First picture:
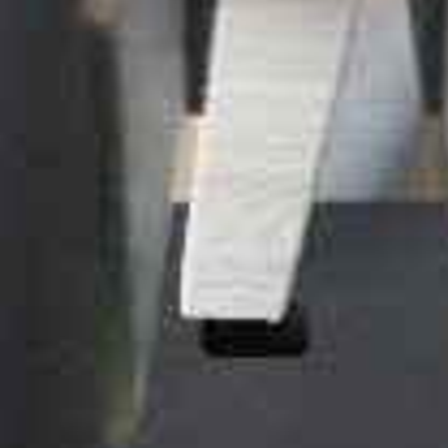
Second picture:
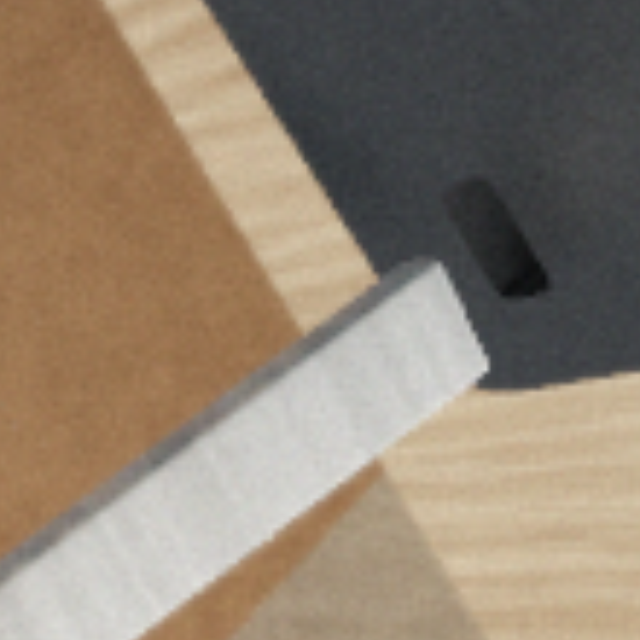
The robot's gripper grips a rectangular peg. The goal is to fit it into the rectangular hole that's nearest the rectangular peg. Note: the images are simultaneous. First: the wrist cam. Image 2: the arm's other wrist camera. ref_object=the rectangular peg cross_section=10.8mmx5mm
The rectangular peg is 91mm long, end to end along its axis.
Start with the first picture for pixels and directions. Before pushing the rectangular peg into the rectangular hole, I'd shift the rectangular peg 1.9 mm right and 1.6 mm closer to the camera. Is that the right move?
No. Swing the rectangular peg's rear end 7° left and 6° closer to the camera, pivoting on its tip. Then make that move, and slide it straight in.
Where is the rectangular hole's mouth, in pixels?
(255, 328)
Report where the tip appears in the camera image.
(233, 294)
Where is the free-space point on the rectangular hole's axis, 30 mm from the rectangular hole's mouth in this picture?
(246, 229)
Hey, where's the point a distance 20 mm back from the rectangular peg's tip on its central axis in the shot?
(250, 201)
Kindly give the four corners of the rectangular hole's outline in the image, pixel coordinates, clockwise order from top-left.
(202, 300), (310, 300), (310, 356), (200, 356)
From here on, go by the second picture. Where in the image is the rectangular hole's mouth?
(494, 239)
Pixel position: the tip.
(444, 317)
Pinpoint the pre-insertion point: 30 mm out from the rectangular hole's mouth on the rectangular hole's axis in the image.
(271, 475)
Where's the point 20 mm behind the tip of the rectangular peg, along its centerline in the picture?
(263, 452)
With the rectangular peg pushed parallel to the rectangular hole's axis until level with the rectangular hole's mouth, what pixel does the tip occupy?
(494, 264)
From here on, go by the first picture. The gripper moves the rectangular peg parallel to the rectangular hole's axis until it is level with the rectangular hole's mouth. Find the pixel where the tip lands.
(235, 315)
